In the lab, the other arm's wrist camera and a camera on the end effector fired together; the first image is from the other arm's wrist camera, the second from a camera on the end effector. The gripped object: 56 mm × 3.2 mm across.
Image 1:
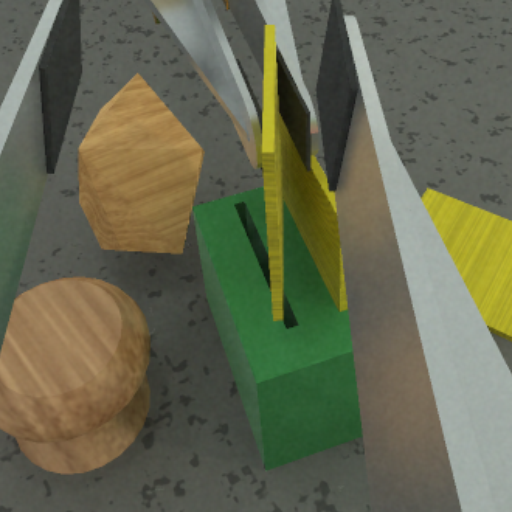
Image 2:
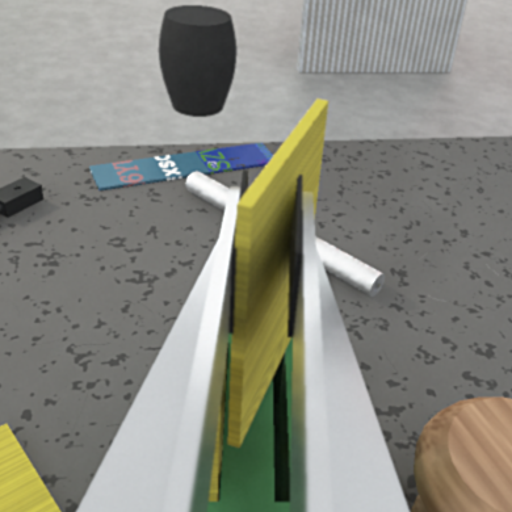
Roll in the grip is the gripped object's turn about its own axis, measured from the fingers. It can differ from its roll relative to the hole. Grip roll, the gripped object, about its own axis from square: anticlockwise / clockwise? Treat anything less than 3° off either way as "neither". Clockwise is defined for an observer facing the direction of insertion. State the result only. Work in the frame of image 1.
clockwise
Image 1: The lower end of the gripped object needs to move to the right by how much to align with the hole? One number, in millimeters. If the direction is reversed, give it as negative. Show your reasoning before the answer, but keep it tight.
Lower end at [278, 248], hole at [263, 260]
Gap along the axis ≈ 11.4 mm
Pushed straight in, it lands at [279, 270]
Its miss has a component of 15.0 px to the right
Scale that way ≈ 2.88 px/mm
Offset = 15.0 / 2.88 = 5.2 mm
Final answer: -5.2
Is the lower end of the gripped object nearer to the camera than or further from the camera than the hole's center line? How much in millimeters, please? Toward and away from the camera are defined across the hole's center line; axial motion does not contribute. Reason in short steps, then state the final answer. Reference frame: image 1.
Image 1: lower end at [278, 248], hole at [263, 260]
Image 2: lower end at [270, 370], hole at [280, 413]
Let g be the gap along the axis, d the offset away from image 1's camera, and s the offset to the right in image 1
s ≈ 5.2 mm
In image 1 it looks 3.3 mm out along the axis: 0.62 g + 0.79 d - 0.01 s = 3.3
In image 2 it looks 11.5 mm out along the axis: 0.64 g - 0.75 d + 0.13 s = 11.5
Solving: g = 11.4 mm, d = -4.7 mm
Final answer: nearer, 4.7 mm
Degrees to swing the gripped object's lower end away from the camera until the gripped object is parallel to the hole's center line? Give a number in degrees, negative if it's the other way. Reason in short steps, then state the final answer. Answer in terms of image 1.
If it were straight, the gripped object would be seen about 39° from end-on
It's seen about 39° from end-on
Its top leans 39 - 39 = 0°
Final answer: 0
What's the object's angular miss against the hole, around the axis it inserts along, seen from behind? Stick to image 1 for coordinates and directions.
20 degrees clockwise
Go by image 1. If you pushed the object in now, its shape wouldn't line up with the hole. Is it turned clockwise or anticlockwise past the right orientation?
It's turned clockwise past it.
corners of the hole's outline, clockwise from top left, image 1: [233, 204], [244, 201], [298, 325], [286, 329]
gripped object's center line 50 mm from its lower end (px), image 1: [272, 140]
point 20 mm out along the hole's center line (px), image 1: [260, 222]
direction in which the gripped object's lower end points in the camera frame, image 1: [0.07, 0.78, 0.62]
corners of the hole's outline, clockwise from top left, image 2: [272, 344], [285, 344], [291, 502], [274, 502]
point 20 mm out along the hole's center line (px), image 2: [285, 365]
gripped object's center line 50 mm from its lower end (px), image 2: [282, 227]
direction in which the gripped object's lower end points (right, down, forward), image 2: [-0.09, 0.81, 0.58]
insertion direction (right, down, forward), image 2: [-0.09, 0.81, 0.58]
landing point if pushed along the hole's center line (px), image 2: [267, 397]
